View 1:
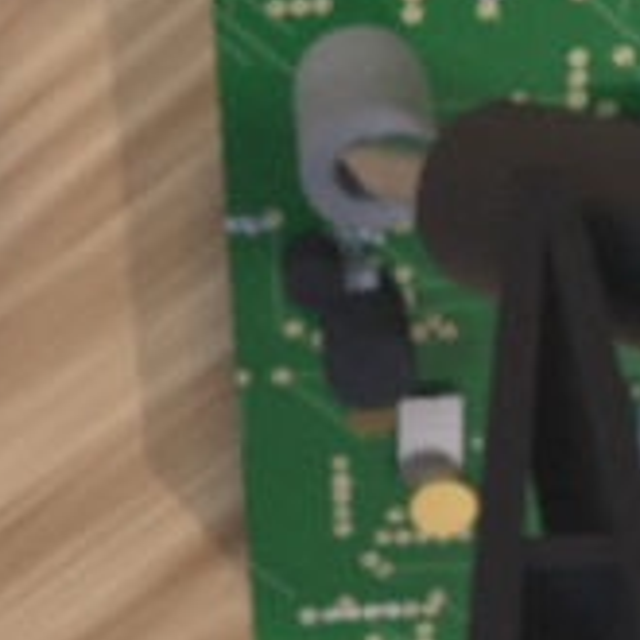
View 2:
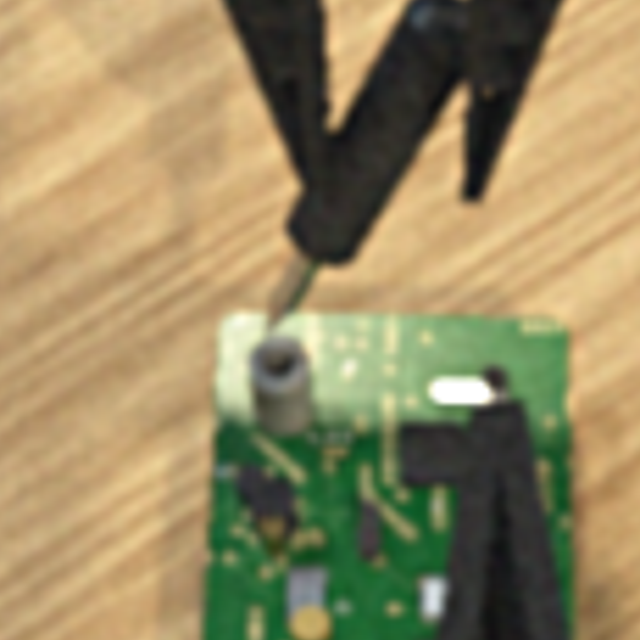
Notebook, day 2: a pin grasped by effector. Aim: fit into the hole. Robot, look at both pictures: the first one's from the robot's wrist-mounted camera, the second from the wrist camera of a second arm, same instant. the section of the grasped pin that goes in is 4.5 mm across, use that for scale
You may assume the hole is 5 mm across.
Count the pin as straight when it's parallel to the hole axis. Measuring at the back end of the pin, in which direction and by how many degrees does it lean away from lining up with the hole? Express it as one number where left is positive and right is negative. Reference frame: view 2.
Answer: -27°
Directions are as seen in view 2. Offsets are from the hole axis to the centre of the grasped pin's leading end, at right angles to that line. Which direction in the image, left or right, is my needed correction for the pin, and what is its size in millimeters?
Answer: Right, 2 mm
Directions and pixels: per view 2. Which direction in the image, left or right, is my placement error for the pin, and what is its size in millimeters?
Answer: Left, 2 mm
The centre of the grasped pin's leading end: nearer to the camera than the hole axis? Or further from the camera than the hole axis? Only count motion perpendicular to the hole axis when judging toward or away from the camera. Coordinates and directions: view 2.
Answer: further
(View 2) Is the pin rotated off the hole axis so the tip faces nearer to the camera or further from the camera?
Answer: nearer
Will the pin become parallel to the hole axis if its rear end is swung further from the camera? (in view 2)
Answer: no
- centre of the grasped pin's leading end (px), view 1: (343, 153)
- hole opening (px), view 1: (372, 172)
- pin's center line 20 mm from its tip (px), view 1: (503, 197)
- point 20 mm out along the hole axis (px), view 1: (395, 327)
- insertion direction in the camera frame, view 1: [-0.01, -0.50, 0.87]
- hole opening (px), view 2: (279, 362)
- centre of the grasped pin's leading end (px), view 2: (265, 333)
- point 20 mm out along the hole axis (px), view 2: (272, 288)
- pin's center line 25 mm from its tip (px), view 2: (337, 209)
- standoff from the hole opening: 0.3 cm
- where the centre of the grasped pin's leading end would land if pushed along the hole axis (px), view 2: (266, 343)
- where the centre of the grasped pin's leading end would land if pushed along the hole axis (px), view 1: (341, 134)
